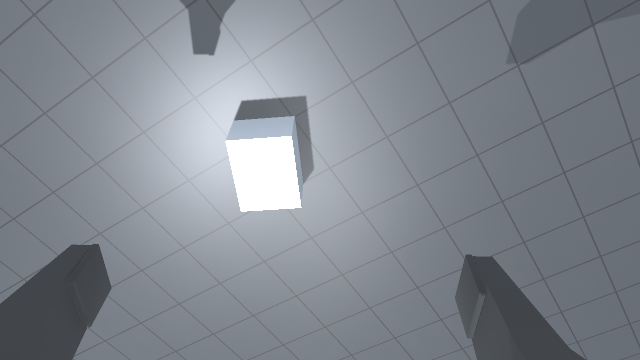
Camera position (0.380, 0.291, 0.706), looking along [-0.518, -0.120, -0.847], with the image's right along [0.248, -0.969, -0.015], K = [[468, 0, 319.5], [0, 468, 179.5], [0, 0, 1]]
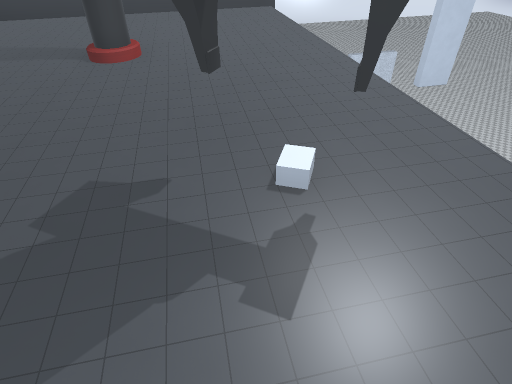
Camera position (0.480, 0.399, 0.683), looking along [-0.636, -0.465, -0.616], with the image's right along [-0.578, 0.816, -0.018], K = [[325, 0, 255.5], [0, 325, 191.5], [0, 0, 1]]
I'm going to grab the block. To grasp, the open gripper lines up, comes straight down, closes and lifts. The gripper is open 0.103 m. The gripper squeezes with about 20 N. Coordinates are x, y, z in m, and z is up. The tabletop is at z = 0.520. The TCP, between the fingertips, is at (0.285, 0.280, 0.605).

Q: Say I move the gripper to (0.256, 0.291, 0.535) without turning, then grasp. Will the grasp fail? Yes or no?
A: No
